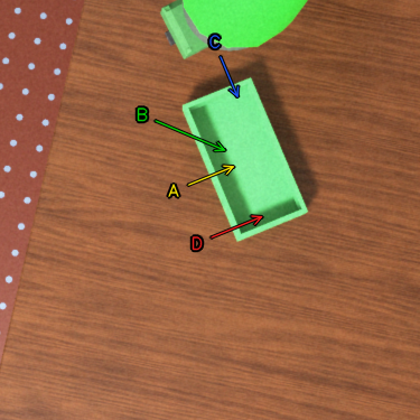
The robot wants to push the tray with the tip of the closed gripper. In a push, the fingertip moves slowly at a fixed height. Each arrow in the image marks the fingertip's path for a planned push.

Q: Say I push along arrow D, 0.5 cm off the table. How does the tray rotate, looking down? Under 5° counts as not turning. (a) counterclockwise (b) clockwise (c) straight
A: a

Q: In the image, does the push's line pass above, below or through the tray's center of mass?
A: Below it

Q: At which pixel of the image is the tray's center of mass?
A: (243, 160)

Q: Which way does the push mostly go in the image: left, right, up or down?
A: right

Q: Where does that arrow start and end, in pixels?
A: From (211, 237) to (261, 216)
